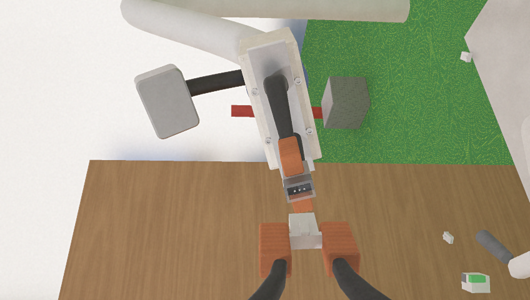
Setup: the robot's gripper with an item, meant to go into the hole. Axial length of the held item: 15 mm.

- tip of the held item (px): [301, 218]
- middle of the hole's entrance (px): [299, 191]
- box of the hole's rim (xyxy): [286, 182, 313, 200]
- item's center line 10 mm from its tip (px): [304, 233]
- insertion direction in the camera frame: [0.00, -0.30, 0.95]
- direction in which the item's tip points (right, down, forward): [-0.01, -0.35, 0.94]
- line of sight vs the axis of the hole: 24°
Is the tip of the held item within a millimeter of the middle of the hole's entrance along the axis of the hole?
no
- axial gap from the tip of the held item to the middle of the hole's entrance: 21 mm
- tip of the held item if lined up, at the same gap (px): [304, 215]
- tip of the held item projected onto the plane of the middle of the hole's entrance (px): [297, 194]
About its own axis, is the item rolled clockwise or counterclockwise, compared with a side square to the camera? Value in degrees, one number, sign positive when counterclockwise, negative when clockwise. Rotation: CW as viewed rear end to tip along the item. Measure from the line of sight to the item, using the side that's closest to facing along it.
-8
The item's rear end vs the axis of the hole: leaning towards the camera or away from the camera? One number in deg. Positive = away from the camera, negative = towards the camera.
3
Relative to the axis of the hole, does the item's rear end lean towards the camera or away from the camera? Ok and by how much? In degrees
3° away
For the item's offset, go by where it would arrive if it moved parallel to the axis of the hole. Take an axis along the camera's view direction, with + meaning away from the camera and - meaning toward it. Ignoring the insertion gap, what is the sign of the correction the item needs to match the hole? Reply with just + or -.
-
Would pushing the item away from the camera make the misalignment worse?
Yes
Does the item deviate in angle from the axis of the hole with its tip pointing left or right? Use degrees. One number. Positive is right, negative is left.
0
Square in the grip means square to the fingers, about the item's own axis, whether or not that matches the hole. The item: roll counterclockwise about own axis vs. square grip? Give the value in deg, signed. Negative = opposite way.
2
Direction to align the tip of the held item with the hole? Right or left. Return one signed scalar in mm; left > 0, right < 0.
-1
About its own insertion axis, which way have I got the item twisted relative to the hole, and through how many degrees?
Clockwise, through 12 degrees.
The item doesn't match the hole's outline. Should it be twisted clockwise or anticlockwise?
anticlockwise
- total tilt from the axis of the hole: 3°
